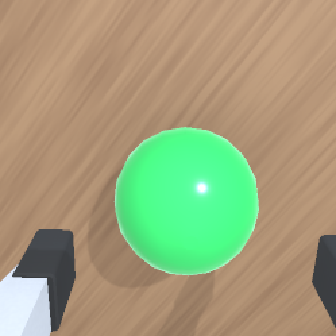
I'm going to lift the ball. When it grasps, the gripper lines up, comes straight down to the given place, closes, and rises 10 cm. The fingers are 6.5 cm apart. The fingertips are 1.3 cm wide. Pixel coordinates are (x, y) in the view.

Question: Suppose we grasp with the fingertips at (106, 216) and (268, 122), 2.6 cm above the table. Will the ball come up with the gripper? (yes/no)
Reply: yes
